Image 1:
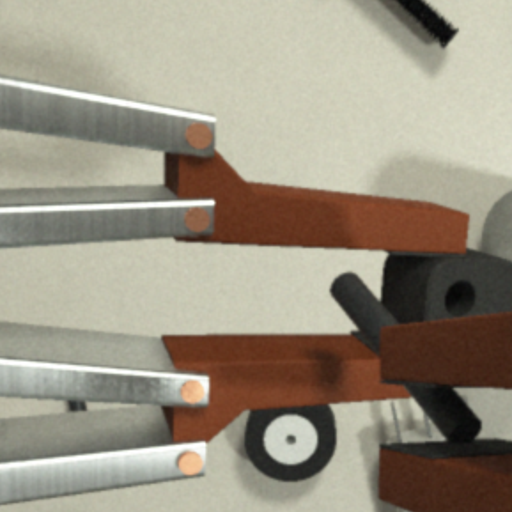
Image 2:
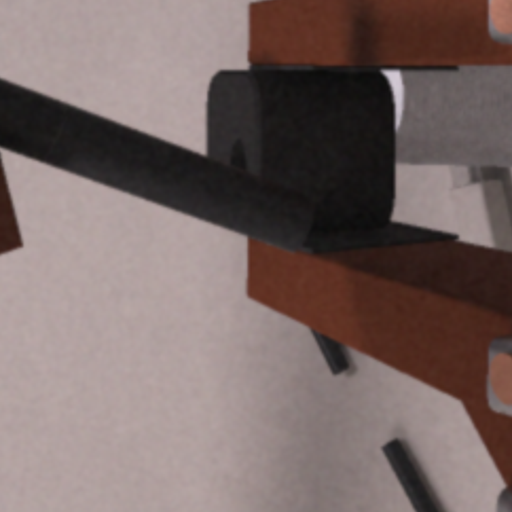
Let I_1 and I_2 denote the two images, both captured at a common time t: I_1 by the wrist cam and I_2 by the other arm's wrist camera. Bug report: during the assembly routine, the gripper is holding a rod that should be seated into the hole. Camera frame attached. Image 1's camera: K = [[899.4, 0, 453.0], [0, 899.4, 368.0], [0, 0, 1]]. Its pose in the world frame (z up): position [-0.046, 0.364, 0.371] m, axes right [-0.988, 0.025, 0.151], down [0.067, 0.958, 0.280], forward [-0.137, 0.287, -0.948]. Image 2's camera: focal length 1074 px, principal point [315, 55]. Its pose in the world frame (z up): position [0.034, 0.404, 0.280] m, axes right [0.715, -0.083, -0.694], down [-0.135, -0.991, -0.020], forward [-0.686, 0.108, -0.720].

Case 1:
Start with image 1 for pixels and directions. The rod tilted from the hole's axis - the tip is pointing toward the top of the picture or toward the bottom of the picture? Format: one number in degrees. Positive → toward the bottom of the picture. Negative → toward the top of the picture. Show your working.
Tip at [345, 286]
30 mm back along its center line: [421, 379]
If it were straight, that would be at [426, 321]
The difference has a component of 57.3 px toward the bottom of the picture
At about 5.83 px/mm, that's 57.3 / 5.83 = 9.8 mm
Its rear end leans asin(9.8 / 30) = 19° that way, so its tip points toward the top of the picture
So: -19
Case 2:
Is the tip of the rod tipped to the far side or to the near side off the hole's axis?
near side
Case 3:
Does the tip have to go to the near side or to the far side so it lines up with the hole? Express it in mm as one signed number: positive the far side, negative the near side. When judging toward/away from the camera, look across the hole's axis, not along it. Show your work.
Image 1: tip at [345, 286], hole at [460, 299]
Image 2: tip at [301, 223], hole at [237, 168]
Let g be the gap along the axis, d the offset away from image 1's camera, and s the offset downward in image 1
s ≈ 6.2 mm
In image 1 it looks -22.0 mm out along the axis: 0.6 g + 0.8 d - 0.02 s = -22.0
In image 2 it looks -6.9 mm out along the axis: 0.96 g + 0.26 d - 0.12 s = -6.9
Solving: g = 1.2 mm, d = -28.3 mm
So: 28.3
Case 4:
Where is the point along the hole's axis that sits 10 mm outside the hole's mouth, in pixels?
[487, 309]
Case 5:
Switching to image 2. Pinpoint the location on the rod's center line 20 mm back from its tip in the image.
[130, 160]
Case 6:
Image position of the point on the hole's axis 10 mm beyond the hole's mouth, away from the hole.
[163, 170]
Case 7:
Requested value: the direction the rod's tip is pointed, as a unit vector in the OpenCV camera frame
[0.88, 0.37, 0.28]
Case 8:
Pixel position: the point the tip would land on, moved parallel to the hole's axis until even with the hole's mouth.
[312, 223]
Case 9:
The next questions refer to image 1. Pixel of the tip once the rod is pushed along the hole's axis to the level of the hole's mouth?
[341, 284]
